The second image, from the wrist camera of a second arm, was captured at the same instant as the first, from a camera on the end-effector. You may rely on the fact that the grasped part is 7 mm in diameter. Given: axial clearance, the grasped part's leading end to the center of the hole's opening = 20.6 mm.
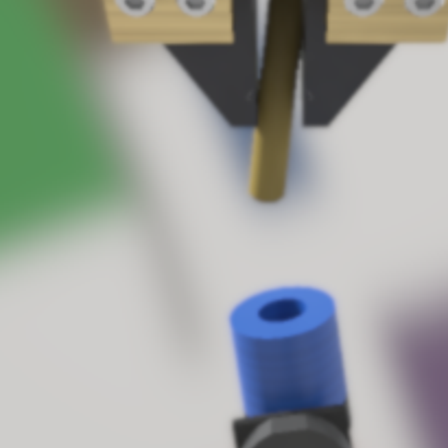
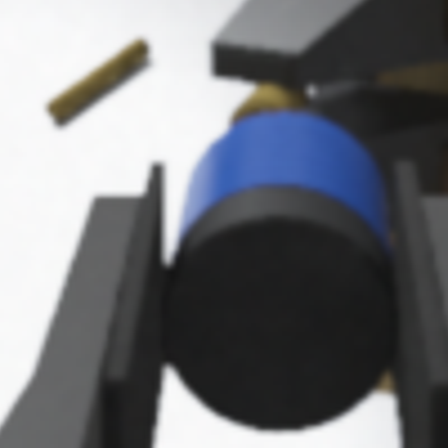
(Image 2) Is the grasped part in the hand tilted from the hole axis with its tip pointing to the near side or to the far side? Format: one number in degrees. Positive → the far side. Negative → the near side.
-14

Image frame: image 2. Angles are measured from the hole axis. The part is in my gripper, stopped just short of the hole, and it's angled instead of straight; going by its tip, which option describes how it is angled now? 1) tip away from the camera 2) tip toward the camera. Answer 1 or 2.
2

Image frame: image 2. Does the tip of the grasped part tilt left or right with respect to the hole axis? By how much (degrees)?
4° left

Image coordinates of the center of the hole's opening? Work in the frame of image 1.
(282, 309)

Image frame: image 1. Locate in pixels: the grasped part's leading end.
(266, 198)

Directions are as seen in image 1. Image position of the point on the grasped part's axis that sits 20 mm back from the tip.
(276, 95)

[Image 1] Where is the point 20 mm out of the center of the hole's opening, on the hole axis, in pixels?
(266, 207)

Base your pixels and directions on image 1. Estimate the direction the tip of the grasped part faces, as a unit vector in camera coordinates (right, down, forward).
[-0.10, 0.98, 0.18]

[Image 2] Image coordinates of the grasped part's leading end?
(255, 130)

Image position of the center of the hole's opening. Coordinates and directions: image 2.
(283, 209)

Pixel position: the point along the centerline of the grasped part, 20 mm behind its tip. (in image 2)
(271, 110)

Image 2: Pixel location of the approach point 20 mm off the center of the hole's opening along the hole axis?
(287, 134)

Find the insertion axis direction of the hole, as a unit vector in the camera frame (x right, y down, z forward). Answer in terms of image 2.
[-0.03, 0.21, -0.98]

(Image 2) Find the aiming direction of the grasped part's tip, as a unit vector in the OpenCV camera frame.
[-0.09, -0.04, -1.00]

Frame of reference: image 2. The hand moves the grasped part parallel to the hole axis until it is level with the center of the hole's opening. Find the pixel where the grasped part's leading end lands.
(248, 208)

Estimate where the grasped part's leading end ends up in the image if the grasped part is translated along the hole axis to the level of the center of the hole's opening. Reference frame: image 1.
(281, 301)

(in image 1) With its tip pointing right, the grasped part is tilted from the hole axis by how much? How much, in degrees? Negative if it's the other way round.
-14

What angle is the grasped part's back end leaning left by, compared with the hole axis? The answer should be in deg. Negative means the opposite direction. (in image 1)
-14
